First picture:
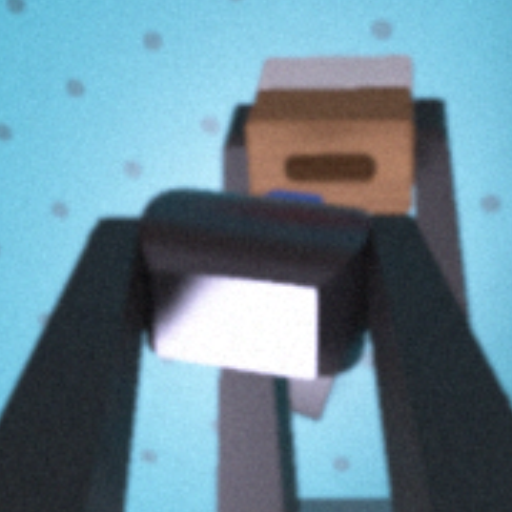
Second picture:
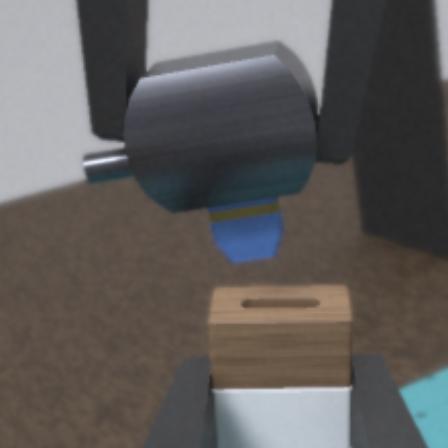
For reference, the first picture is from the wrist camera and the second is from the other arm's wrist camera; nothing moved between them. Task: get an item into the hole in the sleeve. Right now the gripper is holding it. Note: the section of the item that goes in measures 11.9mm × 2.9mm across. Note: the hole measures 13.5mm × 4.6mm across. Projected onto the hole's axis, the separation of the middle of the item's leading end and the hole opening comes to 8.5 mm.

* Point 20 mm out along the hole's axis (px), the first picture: [322, 234]
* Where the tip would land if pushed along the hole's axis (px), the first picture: [301, 171]
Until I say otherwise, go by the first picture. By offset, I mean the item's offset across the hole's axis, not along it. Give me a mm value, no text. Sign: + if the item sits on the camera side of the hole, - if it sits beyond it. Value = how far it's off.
-1.2
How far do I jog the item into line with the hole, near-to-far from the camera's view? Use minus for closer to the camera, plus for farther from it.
-1.2 mm
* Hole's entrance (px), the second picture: [280, 302]
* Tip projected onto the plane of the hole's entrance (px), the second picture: [255, 303]
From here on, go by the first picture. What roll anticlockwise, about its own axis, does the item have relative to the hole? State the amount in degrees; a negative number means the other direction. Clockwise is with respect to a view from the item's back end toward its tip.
-2.9
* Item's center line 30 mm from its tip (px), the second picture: [215, 78]
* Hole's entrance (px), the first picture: [330, 168]
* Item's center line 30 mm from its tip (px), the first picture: [240, 310]
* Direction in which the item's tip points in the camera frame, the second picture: [0.18, 0.88, 0.45]
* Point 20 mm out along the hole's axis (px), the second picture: [278, 190]
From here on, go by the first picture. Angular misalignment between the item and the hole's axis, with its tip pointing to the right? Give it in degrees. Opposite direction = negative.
9.0
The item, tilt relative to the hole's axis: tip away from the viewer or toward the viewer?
Toward
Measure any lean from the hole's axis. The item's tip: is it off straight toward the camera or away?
Toward, by 2.1°.
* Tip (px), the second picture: [253, 257]
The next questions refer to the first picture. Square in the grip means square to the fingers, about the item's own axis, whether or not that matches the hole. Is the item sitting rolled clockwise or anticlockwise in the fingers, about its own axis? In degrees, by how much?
Anticlockwise, 0.2 deg
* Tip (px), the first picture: [296, 197]
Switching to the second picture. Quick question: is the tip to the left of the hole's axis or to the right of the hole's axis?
Left
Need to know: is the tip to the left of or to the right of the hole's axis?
Left
